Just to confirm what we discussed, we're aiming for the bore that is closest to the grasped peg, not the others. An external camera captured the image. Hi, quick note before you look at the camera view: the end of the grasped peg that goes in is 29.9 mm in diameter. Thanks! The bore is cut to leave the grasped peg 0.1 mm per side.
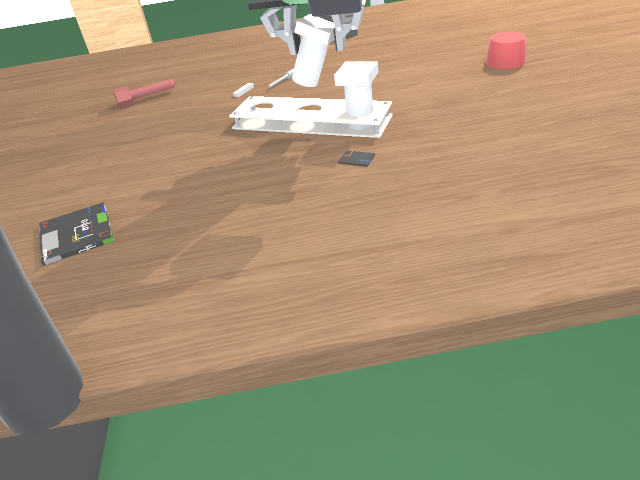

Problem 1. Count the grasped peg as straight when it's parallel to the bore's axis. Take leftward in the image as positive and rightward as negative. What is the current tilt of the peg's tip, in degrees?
22°
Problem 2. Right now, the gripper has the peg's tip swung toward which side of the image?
Left
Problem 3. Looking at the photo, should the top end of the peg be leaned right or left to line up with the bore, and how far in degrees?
Left, 22°
